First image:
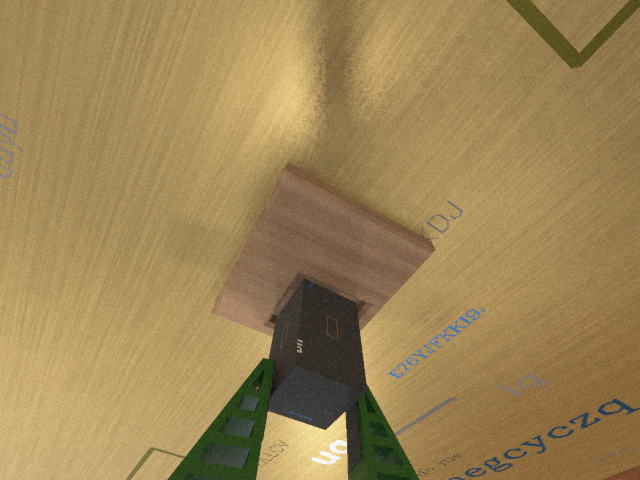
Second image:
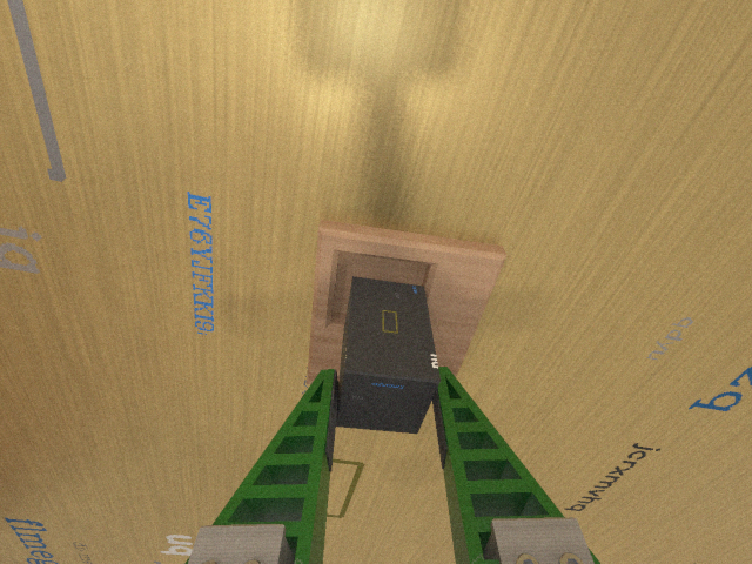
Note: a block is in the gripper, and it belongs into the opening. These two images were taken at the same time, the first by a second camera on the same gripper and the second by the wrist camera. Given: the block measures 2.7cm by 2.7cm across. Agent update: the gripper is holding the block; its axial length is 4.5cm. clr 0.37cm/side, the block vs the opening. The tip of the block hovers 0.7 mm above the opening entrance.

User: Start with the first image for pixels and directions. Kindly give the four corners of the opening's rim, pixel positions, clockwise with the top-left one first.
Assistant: (300, 275), (367, 305), (329, 348), (267, 324)
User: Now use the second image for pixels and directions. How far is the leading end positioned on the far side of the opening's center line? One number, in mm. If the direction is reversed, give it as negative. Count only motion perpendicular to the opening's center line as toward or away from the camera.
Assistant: 4
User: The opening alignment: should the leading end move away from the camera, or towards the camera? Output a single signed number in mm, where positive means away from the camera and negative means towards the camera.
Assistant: -4
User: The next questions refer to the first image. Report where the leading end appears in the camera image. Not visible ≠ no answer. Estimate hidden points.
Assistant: (315, 309)
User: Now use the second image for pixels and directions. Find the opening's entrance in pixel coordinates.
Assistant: (378, 298)
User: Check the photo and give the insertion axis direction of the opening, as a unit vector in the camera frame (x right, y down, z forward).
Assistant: [-0.01, -0.57, 0.82]
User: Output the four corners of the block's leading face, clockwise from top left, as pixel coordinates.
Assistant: (353, 276), (422, 286), (407, 334), (345, 327)
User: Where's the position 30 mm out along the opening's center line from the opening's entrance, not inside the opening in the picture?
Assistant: (378, 355)
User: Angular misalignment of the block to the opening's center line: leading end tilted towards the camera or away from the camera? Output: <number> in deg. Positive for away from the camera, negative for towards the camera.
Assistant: -2
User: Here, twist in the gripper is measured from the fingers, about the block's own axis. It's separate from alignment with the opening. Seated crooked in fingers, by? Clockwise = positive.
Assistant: +12°
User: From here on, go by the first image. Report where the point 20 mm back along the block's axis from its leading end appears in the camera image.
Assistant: (314, 343)
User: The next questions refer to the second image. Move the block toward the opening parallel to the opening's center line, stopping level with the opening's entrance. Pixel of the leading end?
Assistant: (382, 306)
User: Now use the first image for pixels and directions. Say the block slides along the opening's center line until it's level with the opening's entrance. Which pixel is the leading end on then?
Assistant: (315, 308)
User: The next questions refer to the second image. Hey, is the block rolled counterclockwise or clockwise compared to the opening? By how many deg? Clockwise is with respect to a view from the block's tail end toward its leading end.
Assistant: 1° clockwise
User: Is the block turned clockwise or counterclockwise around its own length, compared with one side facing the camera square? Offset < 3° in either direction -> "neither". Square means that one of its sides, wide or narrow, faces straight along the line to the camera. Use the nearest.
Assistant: Clockwise
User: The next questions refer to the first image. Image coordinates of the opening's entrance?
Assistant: (316, 315)
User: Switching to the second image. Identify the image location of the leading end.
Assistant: (382, 307)
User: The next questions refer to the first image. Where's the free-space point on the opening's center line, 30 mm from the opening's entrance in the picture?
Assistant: (313, 371)
